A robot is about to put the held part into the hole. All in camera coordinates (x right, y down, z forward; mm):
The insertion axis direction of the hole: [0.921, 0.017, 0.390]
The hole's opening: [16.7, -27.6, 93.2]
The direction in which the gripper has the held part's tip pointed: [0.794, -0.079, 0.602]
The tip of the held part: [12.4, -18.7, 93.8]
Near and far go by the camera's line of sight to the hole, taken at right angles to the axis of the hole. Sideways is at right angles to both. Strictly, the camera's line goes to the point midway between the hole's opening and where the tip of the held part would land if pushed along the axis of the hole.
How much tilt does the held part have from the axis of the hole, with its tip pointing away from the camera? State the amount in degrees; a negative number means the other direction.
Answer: 15.2

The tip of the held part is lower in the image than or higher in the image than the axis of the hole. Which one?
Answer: lower

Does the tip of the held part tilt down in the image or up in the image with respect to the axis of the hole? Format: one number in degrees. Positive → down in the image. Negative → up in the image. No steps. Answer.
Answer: -1.2
